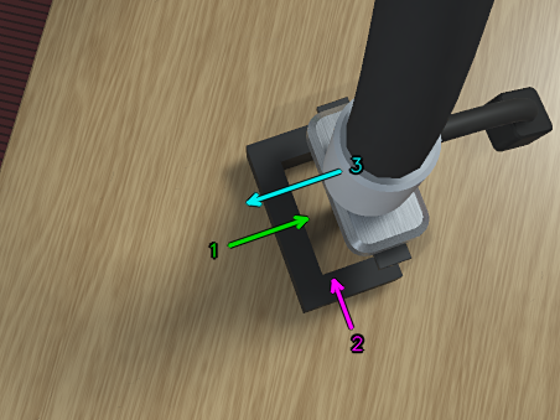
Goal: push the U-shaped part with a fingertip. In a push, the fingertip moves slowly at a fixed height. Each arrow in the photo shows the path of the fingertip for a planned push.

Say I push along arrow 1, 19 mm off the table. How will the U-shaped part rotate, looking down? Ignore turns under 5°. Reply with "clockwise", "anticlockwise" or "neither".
neither
